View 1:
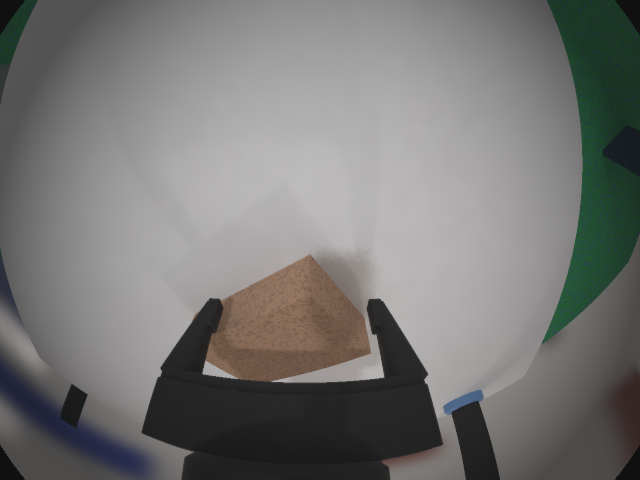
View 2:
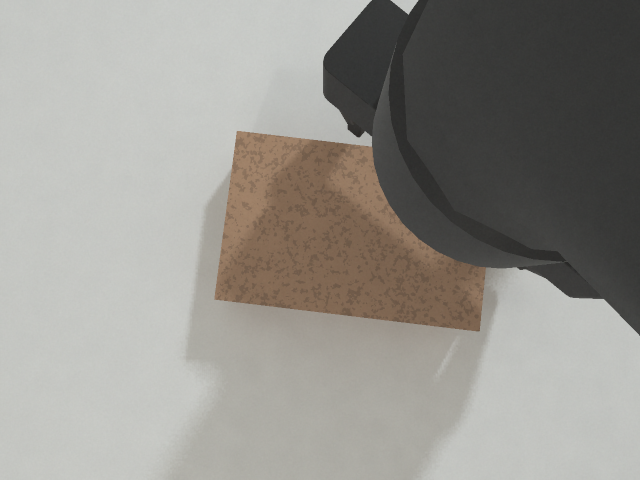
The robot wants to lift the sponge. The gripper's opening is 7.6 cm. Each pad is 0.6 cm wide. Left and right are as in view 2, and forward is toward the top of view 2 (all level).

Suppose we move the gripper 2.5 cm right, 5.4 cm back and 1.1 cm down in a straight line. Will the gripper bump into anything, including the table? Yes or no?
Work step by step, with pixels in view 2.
Path of the gripper's tip: (439, 190) to (497, 326)
Height above the table: 1.7 cm to 0.6 cm
After 0.7 cm, a finger hits the sponge at (368, 146).
Answer: Yes
